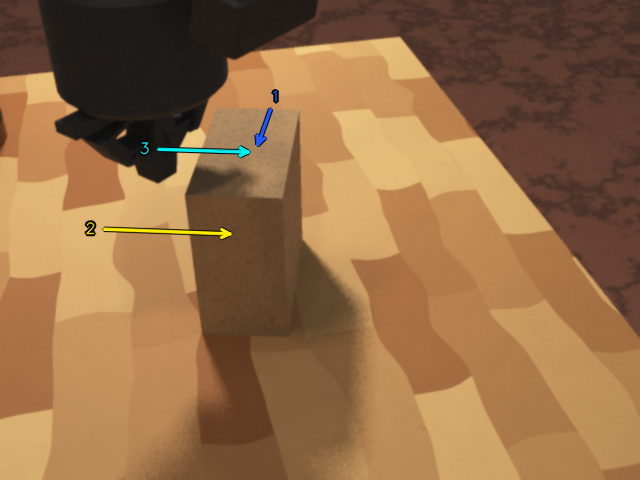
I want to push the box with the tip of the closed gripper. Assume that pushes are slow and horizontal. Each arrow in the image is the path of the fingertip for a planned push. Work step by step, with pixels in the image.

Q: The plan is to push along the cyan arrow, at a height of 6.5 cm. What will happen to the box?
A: Center of mass: (251, 219)
Path: (158, 149) to (248, 152)
Looking along the push, its line passes 3.8 cm left of the center of mass.
Pushing on the left turns it clockwise.
Answer: It slides, and turns clockwise by about 30° (seen from above).
